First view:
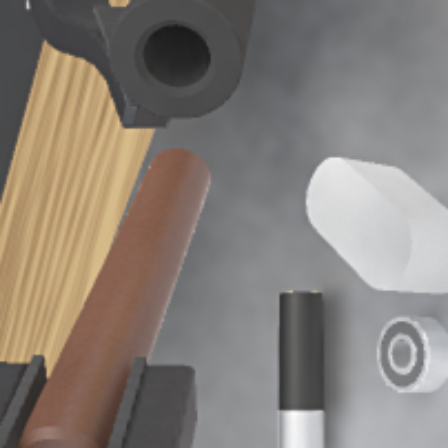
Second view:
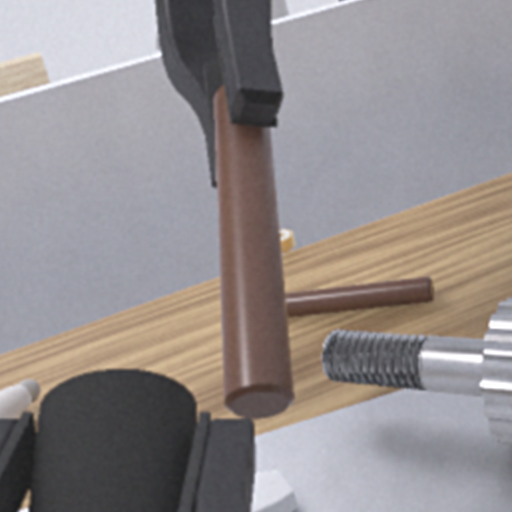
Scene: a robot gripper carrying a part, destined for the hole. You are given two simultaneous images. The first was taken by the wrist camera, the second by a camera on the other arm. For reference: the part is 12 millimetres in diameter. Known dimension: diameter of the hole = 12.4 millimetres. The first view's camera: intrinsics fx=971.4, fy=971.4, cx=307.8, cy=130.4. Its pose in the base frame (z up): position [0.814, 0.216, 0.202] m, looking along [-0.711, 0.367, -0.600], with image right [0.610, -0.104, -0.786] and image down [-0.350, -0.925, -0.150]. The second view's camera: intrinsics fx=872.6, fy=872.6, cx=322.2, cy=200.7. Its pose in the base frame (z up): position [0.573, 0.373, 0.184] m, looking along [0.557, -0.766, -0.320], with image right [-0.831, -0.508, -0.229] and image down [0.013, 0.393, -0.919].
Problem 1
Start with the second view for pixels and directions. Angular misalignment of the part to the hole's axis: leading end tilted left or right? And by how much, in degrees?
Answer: left, 1°
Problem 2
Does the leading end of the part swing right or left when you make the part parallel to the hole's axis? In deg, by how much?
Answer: right, 1°
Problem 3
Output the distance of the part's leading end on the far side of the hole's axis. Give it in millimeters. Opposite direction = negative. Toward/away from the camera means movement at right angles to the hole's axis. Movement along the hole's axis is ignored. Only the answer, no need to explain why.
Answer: +4
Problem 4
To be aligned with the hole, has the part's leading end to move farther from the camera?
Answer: no
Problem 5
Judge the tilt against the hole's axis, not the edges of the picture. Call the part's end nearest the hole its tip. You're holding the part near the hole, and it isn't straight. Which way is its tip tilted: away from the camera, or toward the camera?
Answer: away
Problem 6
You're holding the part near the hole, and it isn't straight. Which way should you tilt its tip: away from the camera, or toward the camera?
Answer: toward
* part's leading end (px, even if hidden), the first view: (180, 173)
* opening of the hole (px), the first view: (175, 59)
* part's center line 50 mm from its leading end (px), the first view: (112, 340)
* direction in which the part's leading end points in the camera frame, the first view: [0.08, -0.45, 0.89]
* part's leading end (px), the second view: (259, 405)
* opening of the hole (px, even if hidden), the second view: (119, 408)
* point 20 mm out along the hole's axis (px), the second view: (123, 307)
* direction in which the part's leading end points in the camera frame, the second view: [0.10, 0.77, -0.63]
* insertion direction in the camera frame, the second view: [0.12, 0.73, -0.67]
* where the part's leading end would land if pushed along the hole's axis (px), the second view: (260, 412)
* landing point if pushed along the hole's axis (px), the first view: (181, 170)
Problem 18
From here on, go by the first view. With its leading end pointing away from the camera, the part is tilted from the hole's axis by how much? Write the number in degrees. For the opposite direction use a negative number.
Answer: -1
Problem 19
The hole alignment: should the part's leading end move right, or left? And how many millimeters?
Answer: left, 7 mm
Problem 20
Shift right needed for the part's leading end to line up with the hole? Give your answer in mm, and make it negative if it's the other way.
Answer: -7
